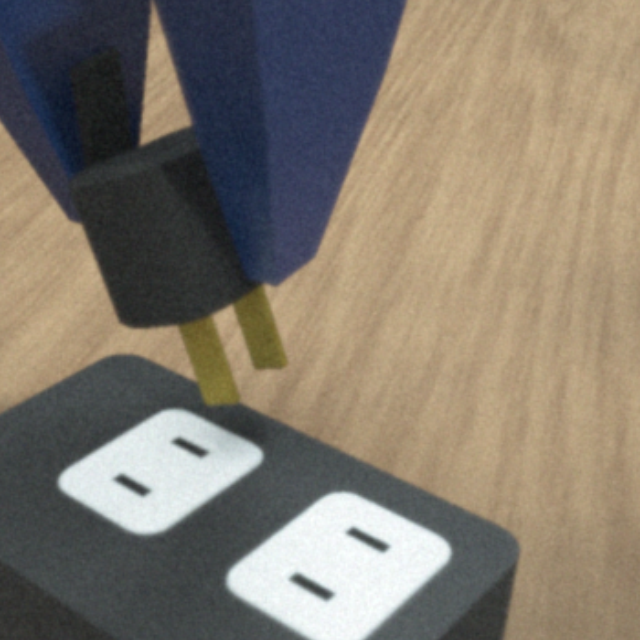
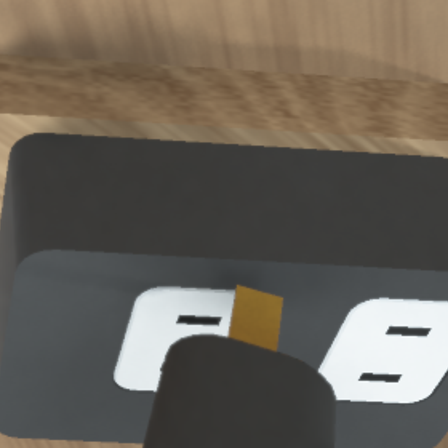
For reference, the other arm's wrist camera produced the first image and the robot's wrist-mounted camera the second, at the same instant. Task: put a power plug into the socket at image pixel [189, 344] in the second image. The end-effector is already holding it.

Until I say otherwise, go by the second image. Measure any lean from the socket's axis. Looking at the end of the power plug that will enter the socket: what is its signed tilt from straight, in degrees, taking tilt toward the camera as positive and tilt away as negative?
-8°
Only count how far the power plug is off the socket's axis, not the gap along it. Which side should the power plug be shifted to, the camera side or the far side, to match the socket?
The far side, 13.7 mm.
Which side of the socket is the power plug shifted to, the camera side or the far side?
The camera side, 13.7 mm.
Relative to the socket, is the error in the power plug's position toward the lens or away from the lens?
Toward the lens
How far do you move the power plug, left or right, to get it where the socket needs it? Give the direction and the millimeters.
10.0 mm left
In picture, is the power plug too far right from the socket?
Yes
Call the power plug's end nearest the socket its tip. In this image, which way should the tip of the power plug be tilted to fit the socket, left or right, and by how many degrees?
Left, 20 degrees
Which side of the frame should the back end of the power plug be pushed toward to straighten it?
Right
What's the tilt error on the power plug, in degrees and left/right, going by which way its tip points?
20° right
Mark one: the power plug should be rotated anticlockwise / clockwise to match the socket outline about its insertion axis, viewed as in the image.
clockwise
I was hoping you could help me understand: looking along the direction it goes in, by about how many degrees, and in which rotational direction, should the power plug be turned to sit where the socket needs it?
5° clockwise
